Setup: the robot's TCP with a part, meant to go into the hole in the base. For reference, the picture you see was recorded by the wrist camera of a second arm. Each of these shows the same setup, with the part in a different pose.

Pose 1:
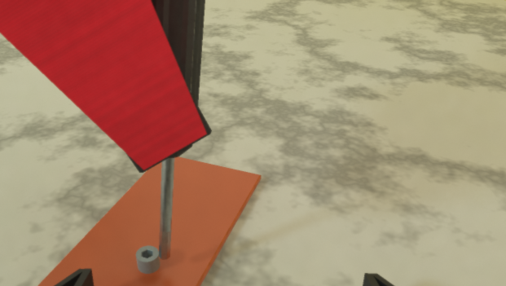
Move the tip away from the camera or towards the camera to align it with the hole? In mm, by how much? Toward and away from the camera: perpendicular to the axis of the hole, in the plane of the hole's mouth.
3 mm away

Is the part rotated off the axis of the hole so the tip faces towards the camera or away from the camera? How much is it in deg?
9° towards

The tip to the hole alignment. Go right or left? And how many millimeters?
5 mm left

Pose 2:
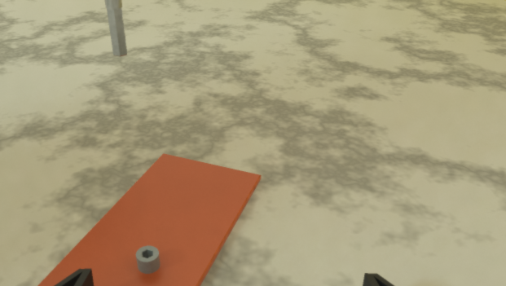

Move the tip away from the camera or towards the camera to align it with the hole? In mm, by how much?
0 mm

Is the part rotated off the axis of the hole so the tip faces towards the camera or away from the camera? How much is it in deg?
0°

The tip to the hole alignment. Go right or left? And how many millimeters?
0 mm

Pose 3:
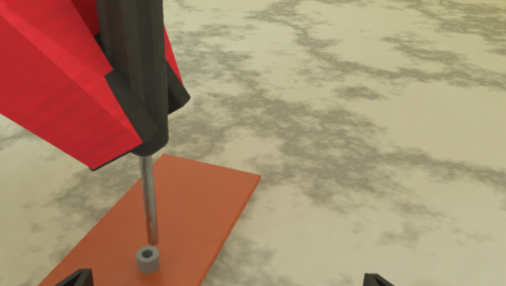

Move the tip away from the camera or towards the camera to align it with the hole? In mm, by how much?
1 mm towards

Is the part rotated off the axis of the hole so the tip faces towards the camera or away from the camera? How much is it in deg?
2° away

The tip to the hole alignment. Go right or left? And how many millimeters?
2 mm left

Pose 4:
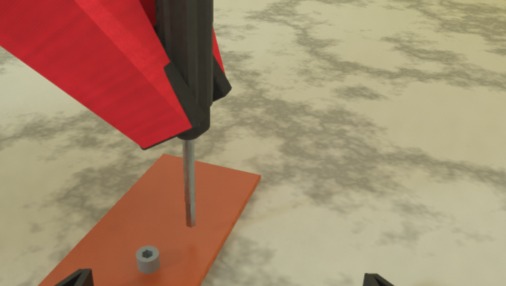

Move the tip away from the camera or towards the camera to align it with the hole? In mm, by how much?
11 mm towards

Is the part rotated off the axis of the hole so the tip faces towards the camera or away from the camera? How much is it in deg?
1° towards

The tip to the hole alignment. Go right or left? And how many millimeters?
15 mm left

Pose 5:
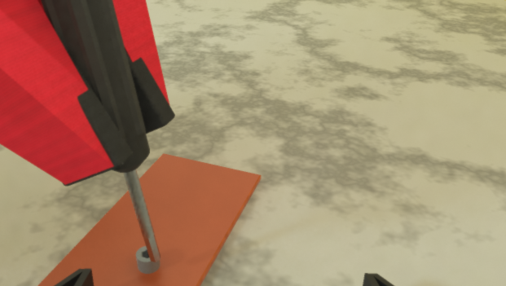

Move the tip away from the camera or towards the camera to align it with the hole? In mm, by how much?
4 mm away

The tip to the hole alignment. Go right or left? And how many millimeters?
2 mm left

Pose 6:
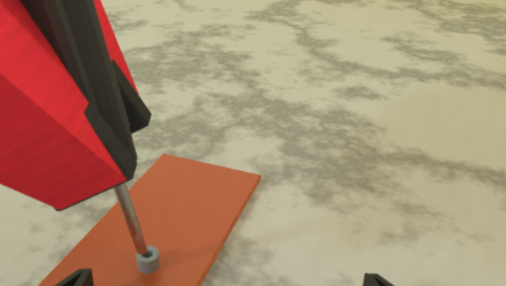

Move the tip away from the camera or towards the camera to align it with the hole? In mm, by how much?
2 mm away

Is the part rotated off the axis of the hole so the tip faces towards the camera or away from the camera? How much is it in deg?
9° away

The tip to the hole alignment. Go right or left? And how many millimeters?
1 mm right

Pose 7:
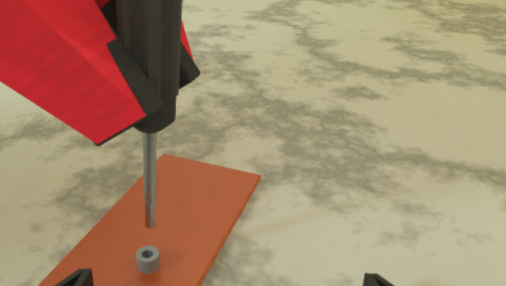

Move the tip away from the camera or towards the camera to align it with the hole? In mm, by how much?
1 mm towards

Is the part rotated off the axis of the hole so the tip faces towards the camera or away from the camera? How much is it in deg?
3° away

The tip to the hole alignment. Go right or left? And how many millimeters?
2 mm left

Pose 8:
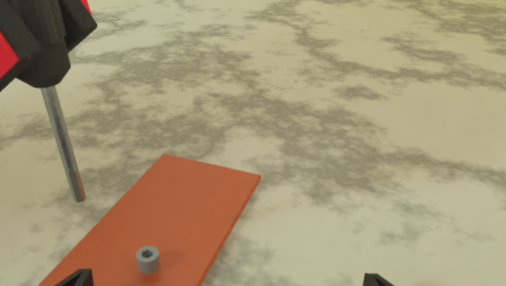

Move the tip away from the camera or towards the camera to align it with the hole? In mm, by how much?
5 mm towards

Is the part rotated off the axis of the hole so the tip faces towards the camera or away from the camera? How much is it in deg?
3° towards

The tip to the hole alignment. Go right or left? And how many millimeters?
16 mm right
